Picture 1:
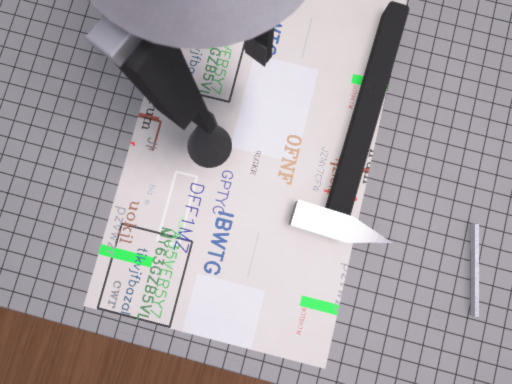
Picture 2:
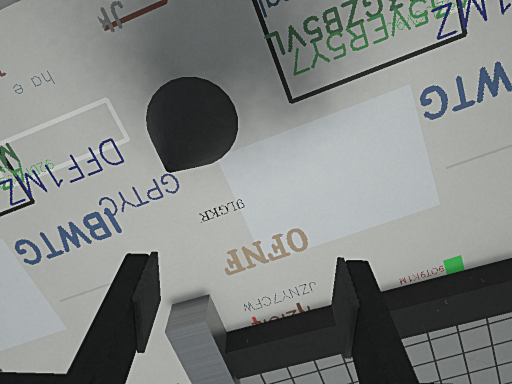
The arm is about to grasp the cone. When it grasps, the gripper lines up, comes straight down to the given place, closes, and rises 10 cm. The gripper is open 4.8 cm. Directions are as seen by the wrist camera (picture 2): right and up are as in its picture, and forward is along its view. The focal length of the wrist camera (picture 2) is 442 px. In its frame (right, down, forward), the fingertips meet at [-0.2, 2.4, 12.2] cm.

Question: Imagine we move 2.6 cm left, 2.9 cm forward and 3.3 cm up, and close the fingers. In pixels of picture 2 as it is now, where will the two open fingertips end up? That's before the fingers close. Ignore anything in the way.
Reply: [101, 163] and [242, 168]

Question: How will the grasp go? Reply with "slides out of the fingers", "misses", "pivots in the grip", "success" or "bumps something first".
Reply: misses

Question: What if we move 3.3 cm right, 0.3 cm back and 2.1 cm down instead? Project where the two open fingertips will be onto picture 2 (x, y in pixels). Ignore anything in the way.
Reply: [280, 356] and [458, 361]

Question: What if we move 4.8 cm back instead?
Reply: [96, 331] and [384, 339]

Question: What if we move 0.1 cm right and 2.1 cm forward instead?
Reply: [177, 263] and [326, 268]
